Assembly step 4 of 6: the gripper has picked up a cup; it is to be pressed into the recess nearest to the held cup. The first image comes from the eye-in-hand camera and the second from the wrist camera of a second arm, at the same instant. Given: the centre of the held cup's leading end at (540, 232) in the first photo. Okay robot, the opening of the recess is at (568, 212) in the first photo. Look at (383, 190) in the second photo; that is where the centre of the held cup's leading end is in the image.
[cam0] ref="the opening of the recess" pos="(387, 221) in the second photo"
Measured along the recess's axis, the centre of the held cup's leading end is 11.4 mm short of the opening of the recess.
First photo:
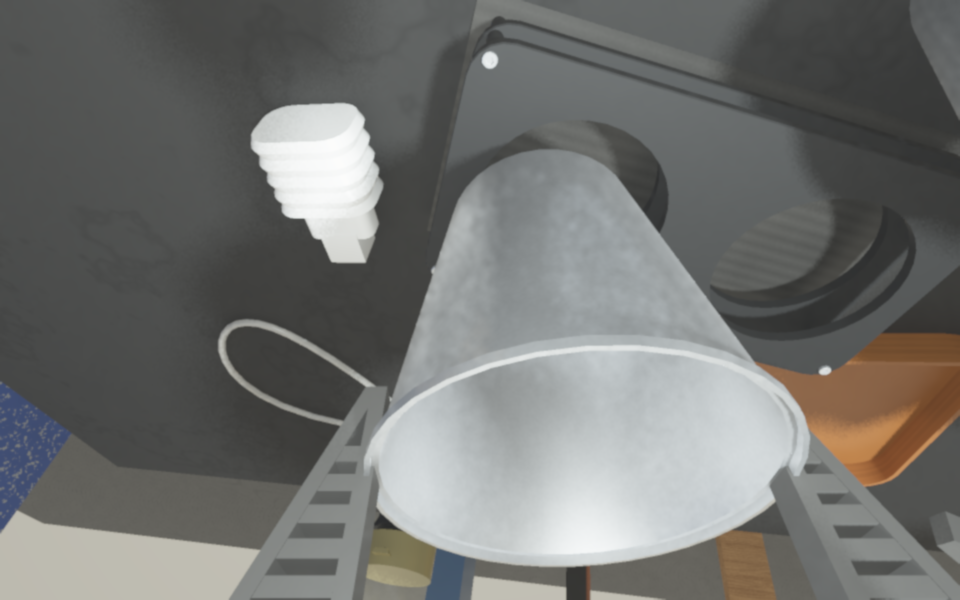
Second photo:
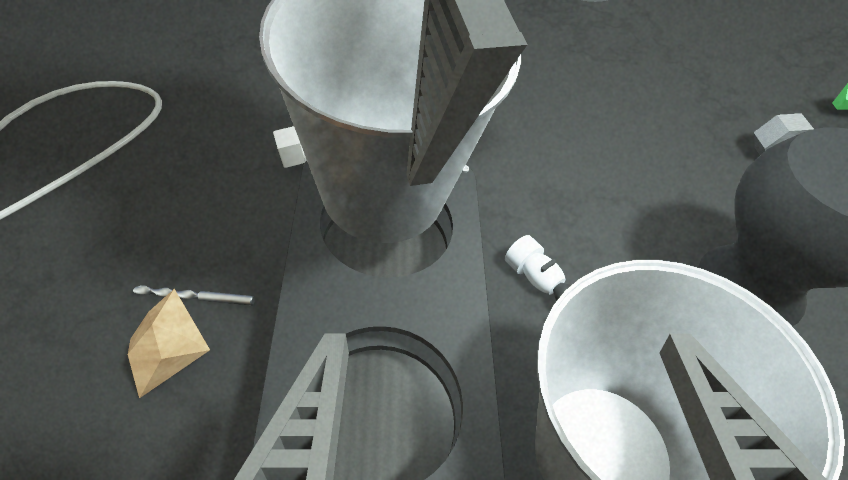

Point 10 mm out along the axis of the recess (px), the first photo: (569, 230)
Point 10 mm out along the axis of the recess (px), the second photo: (388, 207)
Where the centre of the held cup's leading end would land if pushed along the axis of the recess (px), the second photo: (382, 207)
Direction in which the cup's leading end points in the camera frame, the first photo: [0.00, -0.69, 0.73]
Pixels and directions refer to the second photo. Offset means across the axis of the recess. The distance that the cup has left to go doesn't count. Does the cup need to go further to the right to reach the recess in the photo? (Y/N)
Y
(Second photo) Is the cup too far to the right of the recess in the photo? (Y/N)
N
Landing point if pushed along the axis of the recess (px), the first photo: (541, 212)
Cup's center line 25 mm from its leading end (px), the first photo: (548, 287)
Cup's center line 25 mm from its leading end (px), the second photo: (385, 154)
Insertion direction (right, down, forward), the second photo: [-0.10, 0.58, 0.81]
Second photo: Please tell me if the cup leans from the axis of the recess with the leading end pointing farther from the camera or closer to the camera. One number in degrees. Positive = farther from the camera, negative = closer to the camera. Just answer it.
6
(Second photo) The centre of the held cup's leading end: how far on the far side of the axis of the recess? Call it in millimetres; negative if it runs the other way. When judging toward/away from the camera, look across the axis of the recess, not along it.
8.3
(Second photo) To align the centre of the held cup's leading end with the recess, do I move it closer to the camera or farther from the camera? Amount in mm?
8.3 mm closer
